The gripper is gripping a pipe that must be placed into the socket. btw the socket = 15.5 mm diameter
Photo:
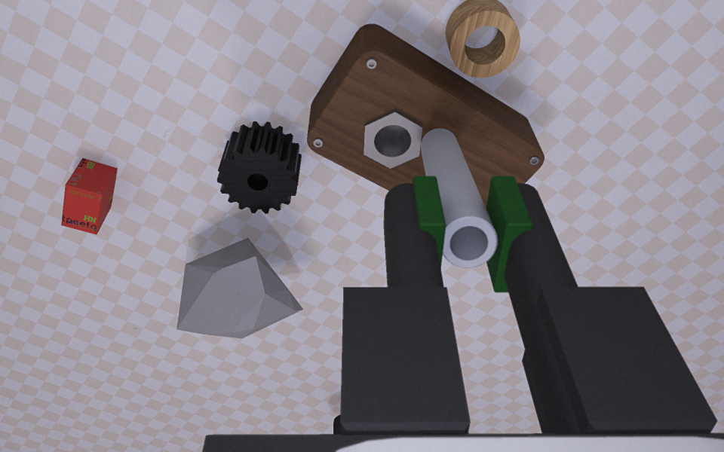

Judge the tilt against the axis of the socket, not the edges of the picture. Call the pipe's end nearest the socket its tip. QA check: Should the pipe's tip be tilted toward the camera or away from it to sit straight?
The tip should be tilted 16° toward the camera.
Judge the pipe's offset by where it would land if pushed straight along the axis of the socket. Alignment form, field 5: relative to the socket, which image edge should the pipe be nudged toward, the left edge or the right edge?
Left edge
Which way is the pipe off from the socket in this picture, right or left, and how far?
Right, 19 mm
